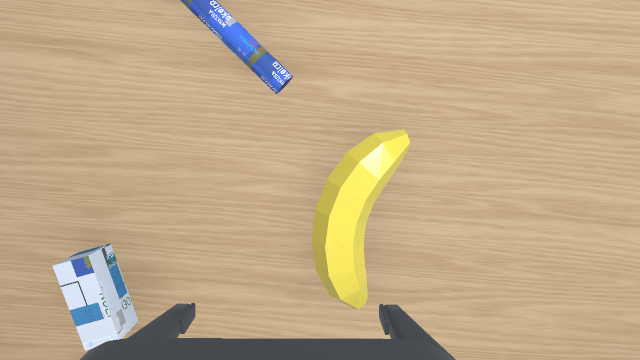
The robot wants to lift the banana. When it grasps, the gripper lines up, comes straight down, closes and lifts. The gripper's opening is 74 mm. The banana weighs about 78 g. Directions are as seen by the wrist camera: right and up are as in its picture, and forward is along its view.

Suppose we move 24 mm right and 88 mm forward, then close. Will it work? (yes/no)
no

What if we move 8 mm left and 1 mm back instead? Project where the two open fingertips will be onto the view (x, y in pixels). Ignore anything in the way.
(174, 310) and (358, 311)

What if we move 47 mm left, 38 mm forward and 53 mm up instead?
(124, 178) and (273, 179)

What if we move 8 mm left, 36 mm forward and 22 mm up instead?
(201, 240) and (351, 241)

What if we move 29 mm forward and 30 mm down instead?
(214, 352) and (370, 352)

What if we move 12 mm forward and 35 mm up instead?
(204, 219) and (374, 220)
